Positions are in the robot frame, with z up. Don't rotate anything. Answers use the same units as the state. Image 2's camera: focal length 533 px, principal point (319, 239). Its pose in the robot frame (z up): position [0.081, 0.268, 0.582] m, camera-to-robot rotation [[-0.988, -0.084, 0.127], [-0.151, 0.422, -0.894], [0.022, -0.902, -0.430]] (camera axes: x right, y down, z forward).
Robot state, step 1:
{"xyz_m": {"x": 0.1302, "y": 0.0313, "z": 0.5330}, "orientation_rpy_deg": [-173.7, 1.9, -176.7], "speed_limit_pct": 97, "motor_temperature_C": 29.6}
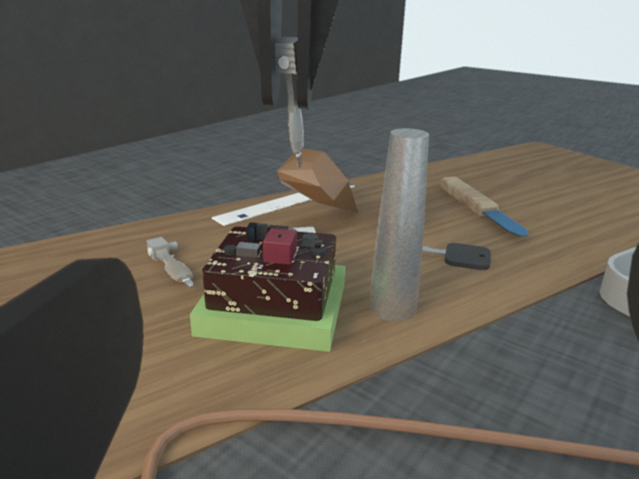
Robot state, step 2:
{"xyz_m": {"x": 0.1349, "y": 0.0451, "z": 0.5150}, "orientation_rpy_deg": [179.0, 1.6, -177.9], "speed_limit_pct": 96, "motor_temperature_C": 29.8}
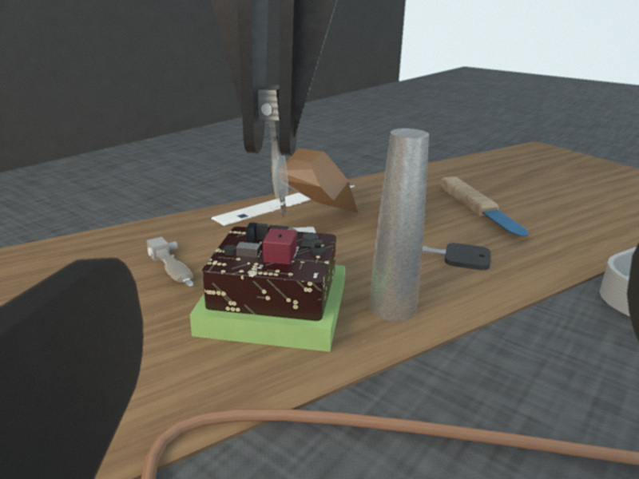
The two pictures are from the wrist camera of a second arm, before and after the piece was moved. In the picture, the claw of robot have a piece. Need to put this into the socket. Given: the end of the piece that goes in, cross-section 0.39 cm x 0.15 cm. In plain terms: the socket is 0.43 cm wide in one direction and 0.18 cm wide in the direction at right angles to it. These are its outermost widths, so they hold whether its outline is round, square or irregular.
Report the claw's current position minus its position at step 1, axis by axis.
{"x": 0.0047, "y": 0.0138, "z": -0.0180}
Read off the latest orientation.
[179.0, 1.6, -177.9]
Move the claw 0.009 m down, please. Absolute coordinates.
{"x": 0.1349, "y": 0.0451, "z": 0.5060}
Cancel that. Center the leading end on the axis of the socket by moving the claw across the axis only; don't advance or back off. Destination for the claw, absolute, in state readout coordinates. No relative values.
{"x": 0.1370, "y": 0.0447, "z": 0.5150}
